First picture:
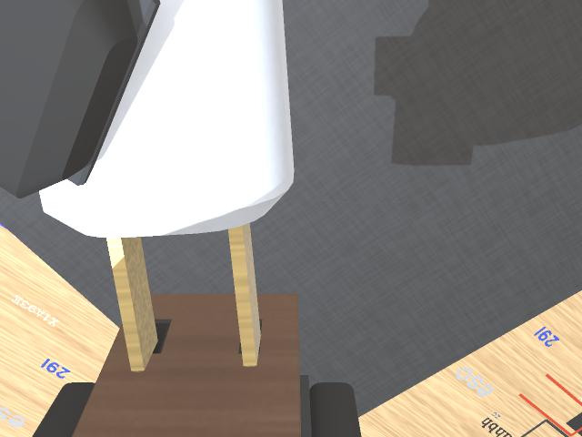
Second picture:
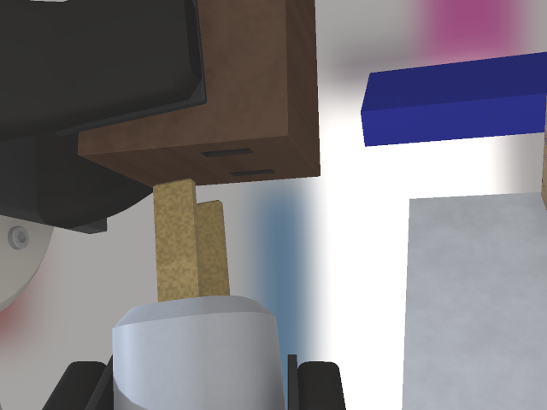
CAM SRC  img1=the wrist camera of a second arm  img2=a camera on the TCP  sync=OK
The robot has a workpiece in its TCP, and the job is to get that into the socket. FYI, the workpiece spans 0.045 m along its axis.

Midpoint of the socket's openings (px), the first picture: [203, 335]
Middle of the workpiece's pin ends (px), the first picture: [198, 355]
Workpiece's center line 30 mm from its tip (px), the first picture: [162, 96]
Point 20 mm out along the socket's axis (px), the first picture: [192, 199]
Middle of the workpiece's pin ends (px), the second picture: [189, 193]
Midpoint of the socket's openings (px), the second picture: [240, 163]
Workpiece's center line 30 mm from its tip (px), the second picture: [202, 385]
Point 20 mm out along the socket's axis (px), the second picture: [241, 290]
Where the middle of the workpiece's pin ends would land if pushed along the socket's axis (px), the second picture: [190, 169]
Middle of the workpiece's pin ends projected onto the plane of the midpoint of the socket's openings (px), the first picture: [201, 382]

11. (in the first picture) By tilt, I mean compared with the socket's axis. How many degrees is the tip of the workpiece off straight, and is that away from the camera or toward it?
7°, toward the camera

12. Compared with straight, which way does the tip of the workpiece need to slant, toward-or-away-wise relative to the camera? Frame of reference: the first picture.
Away from the camera

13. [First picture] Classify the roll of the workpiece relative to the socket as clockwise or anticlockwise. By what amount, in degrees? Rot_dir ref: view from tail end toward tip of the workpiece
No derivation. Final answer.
Clockwise, 1°

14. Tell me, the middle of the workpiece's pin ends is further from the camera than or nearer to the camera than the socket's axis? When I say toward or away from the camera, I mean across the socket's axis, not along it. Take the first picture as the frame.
Nearer

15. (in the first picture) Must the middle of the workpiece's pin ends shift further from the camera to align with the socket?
Yes

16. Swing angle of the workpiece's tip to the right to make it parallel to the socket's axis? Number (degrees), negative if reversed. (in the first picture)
-3

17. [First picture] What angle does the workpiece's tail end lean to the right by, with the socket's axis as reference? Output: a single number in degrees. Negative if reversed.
-3

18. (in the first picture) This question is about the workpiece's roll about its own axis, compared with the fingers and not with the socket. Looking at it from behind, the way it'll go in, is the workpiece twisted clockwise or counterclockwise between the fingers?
counterclockwise

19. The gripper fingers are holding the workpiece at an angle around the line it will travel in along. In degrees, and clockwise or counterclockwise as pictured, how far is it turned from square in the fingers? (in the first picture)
13 degrees, counterclockwise

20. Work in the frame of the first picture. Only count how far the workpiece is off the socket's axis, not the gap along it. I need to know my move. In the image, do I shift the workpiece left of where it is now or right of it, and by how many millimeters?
Right of it, 1 mm

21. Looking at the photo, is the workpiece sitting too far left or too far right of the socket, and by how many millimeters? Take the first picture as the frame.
Too far left, 1 mm

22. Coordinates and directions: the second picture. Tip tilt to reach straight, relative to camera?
6° toward the camera.
